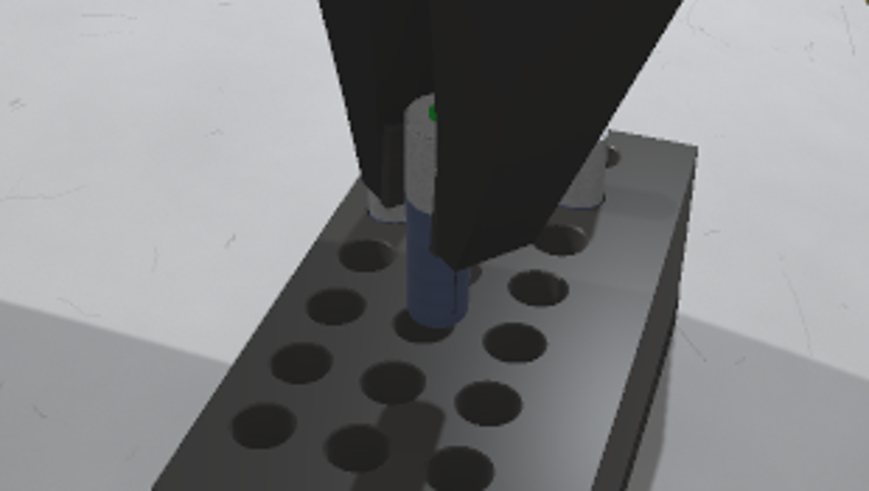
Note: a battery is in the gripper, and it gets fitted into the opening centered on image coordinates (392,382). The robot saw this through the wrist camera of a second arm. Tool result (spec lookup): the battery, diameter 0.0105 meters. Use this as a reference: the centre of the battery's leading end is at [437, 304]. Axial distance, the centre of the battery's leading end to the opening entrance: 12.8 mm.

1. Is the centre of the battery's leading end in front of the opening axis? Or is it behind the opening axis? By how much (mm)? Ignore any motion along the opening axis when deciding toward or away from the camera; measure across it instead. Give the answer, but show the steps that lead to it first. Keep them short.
Tip at [437, 304], opening at [392, 382]
Gap along the axis ≈ 12.8 mm
Pushed straight in, it lands at [437, 363]
Its miss has a component of 19.0 px away from the viewer
Scale that way ≈ 3.74 px/mm
Offset = 19.0 / 3.74 = 5.1 mm
Answer: behind, 5.1 mm
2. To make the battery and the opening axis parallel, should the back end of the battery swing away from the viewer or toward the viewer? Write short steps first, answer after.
If it were straight, the battery would be seen about 52° from end-on
It's seen about 38° from end-on
Its back end leans 52 - 38 = 14° toward the viewer, so its tip points away from the viewer
Answer: away
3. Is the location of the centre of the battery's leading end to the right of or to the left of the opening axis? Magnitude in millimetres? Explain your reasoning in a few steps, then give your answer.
Tip at [437, 304], opening at [392, 382]
Gap along the axis ≈ 12.8 mm
Pushed straight in, it lands at [437, 363]
Its miss has a component of 44.9 px to the right
Scale that way ≈ 5.75 px/mm
Offset = 44.9 / 5.75 = 7.8 mm
Answer: right, 7.8 mm
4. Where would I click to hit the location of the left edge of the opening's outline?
[361, 382]
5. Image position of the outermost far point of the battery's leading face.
[437, 281]
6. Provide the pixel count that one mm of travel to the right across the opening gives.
5.8
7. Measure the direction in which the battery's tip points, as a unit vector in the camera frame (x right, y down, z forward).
[0.10, 0.47, 0.88]
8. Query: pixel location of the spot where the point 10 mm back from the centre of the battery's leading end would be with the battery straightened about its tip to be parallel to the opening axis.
[437, 256]
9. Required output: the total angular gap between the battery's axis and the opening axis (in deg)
14 deg
